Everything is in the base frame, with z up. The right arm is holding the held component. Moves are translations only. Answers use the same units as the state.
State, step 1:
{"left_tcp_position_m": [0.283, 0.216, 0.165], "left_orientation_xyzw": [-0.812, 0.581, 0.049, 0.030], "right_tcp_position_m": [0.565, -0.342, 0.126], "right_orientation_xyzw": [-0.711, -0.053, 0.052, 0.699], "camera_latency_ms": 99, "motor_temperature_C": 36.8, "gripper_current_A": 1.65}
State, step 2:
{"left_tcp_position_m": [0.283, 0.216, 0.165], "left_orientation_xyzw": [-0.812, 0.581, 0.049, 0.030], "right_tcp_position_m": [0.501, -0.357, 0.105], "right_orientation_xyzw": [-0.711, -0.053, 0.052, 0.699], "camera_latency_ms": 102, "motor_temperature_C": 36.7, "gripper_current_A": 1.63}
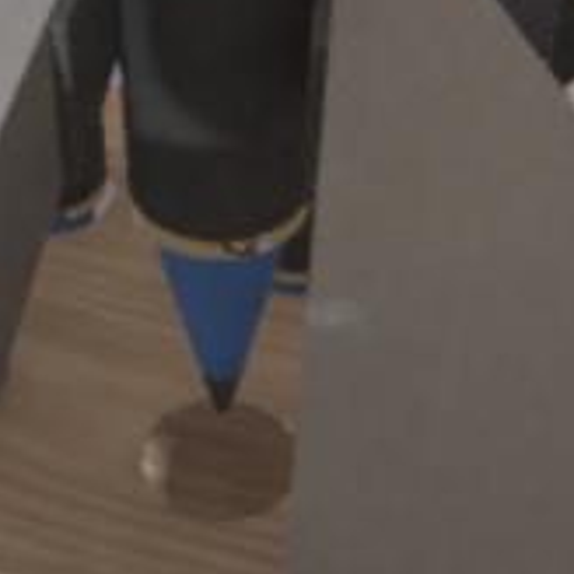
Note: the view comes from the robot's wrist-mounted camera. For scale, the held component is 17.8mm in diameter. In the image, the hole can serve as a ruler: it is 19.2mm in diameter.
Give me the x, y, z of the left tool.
[0.283, 0.216, 0.165]
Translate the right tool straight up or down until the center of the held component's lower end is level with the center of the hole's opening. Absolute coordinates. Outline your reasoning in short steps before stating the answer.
Now at [0.501, -0.357, 0.105]
Move by [0.000, 0.000, -0.008]
x: 0.501 + 0.000 = 0.501
y: -0.357 + 0.000 = -0.357
z: 0.105 - 0.008 = 0.097
=> [0.501, -0.357, 0.097]
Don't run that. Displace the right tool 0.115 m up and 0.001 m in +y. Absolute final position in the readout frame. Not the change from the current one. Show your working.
Now at [0.501, -0.357, 0.105]
Move by [0.000, 0.001, 0.115]
x: 0.501 + 0.000 = 0.501
y: -0.357 + 0.001 = -0.356
z: 0.105 + 0.115 = 0.220
=> [0.501, -0.356, 0.220]
